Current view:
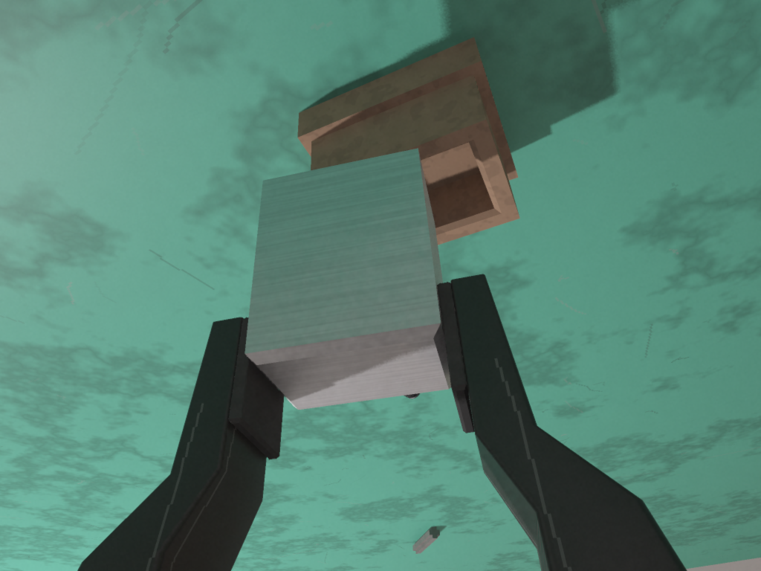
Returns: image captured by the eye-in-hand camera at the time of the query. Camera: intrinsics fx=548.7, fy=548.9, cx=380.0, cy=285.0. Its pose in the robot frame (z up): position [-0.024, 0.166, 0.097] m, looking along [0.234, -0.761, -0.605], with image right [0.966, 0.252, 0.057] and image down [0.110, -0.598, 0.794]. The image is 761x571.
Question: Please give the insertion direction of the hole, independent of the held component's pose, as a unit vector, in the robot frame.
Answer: [0.00, 0.00, -1.00]
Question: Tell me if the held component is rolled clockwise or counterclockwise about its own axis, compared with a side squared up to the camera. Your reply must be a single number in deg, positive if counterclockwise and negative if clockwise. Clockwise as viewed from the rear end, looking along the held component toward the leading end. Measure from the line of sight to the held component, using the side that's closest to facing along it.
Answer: 14
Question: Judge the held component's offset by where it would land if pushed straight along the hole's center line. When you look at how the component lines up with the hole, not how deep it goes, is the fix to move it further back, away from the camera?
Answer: Yes
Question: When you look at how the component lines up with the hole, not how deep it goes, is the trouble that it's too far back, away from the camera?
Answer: No
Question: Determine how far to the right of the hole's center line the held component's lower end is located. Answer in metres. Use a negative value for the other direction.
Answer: -0.0117
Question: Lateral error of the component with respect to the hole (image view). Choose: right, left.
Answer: Left
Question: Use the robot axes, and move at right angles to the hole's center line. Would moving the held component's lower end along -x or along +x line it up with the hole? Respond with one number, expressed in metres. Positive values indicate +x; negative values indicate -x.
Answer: 0.0146
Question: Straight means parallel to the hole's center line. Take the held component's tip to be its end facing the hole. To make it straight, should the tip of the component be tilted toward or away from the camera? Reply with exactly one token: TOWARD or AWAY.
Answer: AWAY
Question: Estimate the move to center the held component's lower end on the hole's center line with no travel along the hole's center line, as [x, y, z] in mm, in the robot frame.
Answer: [14.6, -6.1, 0.0]
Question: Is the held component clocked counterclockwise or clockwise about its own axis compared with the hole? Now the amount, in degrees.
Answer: clockwise, 11 degrees
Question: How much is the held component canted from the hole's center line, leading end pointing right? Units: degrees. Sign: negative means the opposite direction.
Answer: 1
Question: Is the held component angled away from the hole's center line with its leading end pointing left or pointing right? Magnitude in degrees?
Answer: right, 1 degree
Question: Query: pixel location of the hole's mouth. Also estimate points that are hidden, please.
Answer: x=419, y=203
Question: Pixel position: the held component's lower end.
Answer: x=353, y=197
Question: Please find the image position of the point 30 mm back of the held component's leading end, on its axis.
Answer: x=358, y=357
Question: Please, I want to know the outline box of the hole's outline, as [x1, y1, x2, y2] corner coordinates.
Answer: [340, 145, 495, 250]
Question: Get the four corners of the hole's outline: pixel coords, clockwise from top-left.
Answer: x=340, y=194, x=469, y=145, x=495, y=212, x=379, y=250
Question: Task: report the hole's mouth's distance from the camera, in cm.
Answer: 10.7 cm
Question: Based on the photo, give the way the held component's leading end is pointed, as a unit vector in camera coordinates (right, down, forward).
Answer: [-0.05, -0.82, 0.57]
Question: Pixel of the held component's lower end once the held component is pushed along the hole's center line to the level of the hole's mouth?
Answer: x=352, y=166
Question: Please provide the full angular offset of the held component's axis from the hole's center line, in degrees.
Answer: 2 degrees
